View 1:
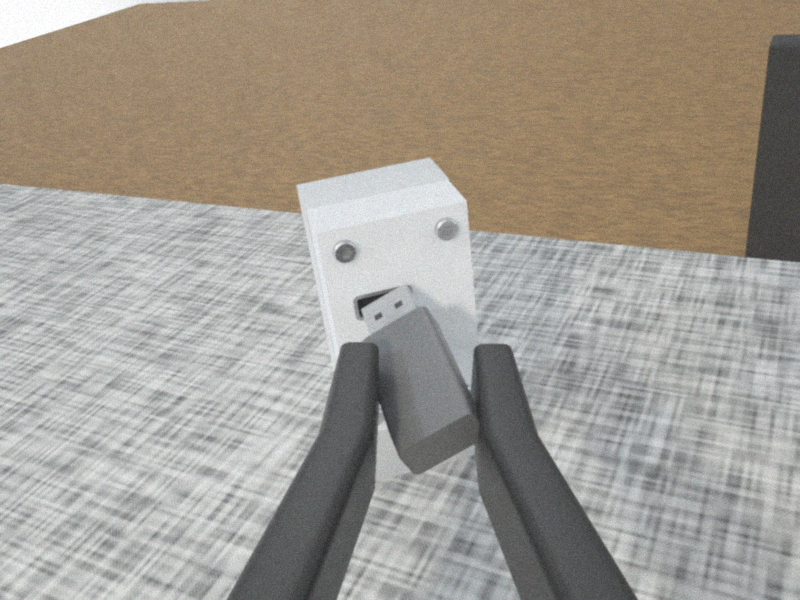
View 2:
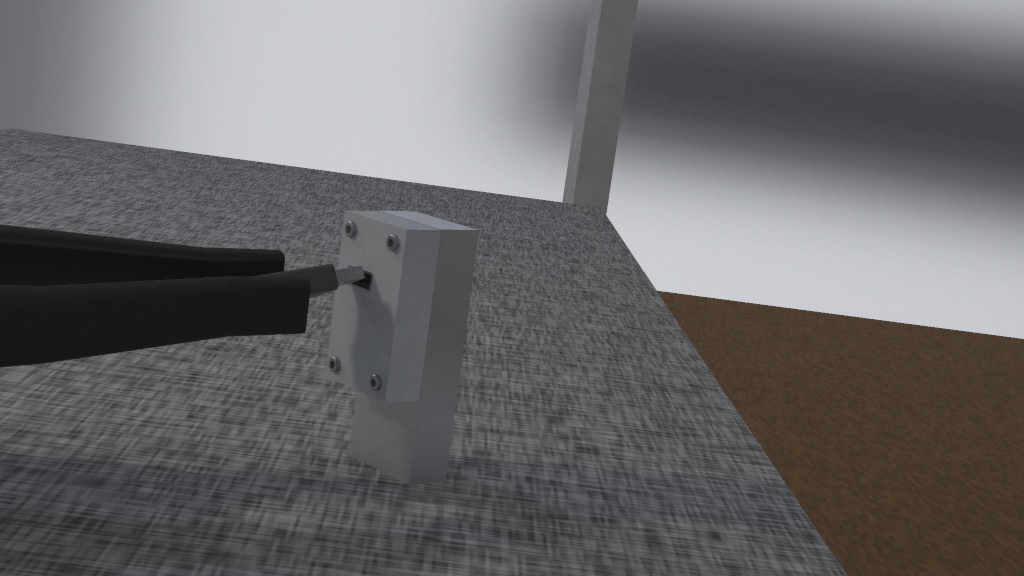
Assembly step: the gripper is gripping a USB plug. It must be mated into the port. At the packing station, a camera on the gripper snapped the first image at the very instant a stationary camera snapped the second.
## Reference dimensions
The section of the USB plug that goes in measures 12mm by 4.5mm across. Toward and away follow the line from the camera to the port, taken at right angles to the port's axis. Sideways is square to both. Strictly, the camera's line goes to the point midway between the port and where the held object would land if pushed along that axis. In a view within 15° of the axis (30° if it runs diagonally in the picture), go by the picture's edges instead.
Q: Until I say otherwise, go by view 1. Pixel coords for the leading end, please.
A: [387, 301]
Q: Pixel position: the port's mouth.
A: [384, 302]
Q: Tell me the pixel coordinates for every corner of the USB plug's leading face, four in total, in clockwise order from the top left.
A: [360, 308], [405, 282], [413, 295], [369, 320]
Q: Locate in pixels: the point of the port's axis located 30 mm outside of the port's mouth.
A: [417, 372]
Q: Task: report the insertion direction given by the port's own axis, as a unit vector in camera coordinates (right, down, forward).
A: [-0.24, -0.47, 0.85]
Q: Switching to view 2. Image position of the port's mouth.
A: [359, 278]
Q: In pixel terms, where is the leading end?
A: [354, 275]
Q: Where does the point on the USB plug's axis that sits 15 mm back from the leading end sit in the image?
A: [316, 281]
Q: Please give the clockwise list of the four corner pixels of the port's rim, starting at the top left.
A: [349, 267], [371, 275], [369, 290], [347, 282]
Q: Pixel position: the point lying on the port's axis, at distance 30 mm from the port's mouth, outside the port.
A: [283, 279]
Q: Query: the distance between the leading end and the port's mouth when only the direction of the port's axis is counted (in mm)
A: 2 mm
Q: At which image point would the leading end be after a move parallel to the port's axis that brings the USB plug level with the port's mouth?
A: [360, 275]
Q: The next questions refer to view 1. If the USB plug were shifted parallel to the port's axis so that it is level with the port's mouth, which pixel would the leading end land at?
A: [384, 297]
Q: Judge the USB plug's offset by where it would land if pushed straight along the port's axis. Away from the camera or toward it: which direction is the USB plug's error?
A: Toward the camera.
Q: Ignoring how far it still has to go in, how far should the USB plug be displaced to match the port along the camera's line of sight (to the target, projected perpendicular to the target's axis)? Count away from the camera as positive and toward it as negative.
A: +1 mm
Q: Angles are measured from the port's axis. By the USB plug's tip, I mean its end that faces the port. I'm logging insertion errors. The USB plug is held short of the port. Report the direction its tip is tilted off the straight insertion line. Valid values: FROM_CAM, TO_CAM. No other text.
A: TO_CAM
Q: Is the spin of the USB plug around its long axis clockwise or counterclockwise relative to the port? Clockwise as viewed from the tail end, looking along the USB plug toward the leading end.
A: Counterclockwise
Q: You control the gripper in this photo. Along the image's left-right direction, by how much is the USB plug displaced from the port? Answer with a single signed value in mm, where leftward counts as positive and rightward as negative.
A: -1 mm
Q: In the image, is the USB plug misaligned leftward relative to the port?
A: No
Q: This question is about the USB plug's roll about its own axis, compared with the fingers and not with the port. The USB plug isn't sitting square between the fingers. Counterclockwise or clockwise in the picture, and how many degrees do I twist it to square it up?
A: Clockwise, 28°
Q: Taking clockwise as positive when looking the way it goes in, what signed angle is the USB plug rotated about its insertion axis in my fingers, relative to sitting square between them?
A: -28°
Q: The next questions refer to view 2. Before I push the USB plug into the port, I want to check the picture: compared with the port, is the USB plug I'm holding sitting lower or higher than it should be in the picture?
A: higher
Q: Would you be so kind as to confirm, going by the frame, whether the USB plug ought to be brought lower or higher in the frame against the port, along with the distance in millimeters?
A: Lower, 1 mm
